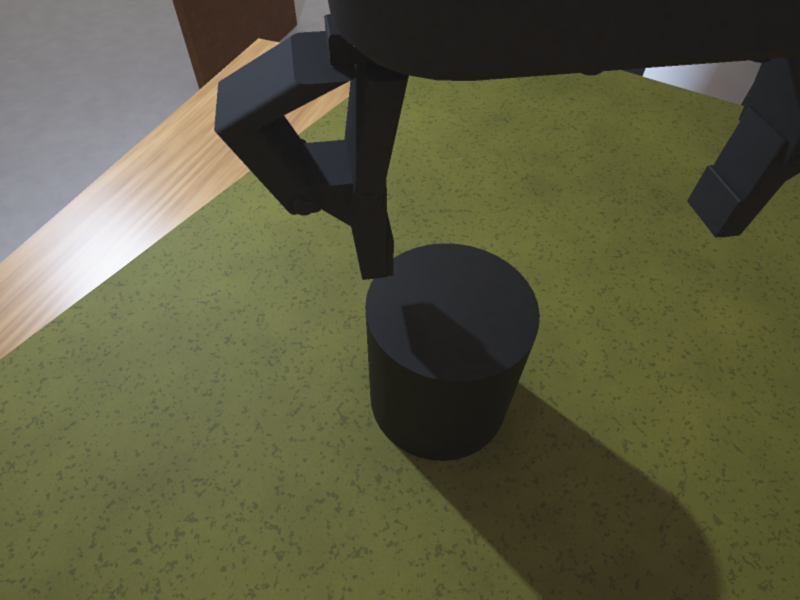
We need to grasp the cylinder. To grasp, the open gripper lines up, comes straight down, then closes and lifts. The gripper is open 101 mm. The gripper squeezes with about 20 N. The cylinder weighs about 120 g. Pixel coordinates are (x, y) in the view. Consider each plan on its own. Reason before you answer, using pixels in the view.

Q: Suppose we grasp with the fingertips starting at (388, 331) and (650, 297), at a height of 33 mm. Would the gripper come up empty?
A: Way in: a finger hits the cylinder at (388, 307).
Answer: Yes.

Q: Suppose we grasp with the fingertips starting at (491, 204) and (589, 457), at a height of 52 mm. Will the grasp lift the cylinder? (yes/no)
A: Way in: clear.
The fingers overlap it by 6 mm from their tips.
They meet a corner or a slope.
That's too steep for friction to hold.
Answer: no

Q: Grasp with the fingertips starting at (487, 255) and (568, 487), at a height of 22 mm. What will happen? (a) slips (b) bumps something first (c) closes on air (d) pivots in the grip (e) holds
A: Way in: clear.
The fingers overlap it by 36 mm from their tips.
They meet a corner or a slope.
That's too steep for friction to hold.
Answer: a

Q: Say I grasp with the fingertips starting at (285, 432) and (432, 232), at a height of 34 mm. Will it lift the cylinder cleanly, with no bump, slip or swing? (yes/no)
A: Way in: clear.
The fingers overlap it by 24 mm from their tips.
They meet a corner or a slope.
That's too steep for friction to hold.
Answer: no

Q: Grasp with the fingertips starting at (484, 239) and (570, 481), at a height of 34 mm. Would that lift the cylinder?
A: Way in: clear.
The fingers overlap it by 24 mm from their tips.
They meet a corner or a slope.
That's too steep for friction to hold.
Answer: No
